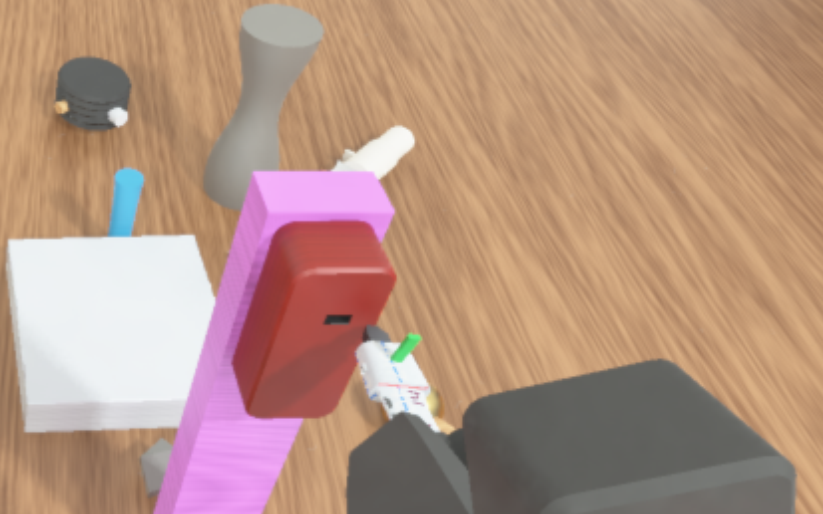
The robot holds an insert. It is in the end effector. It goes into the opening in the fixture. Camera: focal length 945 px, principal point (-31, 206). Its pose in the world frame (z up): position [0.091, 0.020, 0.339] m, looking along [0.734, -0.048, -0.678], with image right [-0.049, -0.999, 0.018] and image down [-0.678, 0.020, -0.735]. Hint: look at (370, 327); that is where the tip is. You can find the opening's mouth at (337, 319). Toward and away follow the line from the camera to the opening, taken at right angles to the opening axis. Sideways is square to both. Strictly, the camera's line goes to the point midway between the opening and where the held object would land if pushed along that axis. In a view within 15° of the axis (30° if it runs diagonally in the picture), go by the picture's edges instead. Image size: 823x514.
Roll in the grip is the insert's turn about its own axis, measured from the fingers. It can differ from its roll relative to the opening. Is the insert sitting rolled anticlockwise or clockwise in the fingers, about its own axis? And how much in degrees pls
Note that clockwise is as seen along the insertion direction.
Can't tell exactly from this view: probably between 5° anticlockwise and 38° anticlockwise. A closer look or another angle would help.
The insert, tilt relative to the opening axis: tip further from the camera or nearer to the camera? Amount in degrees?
0°
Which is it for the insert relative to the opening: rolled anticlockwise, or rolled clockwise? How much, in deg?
Unclear from this view: somewhere between 17° clockwise and 17° anticlockwise. I'd look again from closer, or from another side.
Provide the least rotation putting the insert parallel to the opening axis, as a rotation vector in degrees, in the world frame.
[0, 0, 0]
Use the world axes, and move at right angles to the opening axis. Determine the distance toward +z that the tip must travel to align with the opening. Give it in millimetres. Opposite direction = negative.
1.0
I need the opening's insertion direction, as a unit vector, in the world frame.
[1.00, -0.02, 0.00]
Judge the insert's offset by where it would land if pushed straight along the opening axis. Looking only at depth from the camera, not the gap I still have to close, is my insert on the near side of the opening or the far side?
It's on the far side.
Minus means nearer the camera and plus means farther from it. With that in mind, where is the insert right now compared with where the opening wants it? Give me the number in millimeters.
+4.7 mm
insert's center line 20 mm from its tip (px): (401, 397)
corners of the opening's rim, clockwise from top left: (327, 315), (352, 314), (348, 324), (323, 324)
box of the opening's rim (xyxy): [323, 314, 352, 324]
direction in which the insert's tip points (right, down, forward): [-0.03, -0.68, 0.73]
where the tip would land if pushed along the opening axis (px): (368, 322)
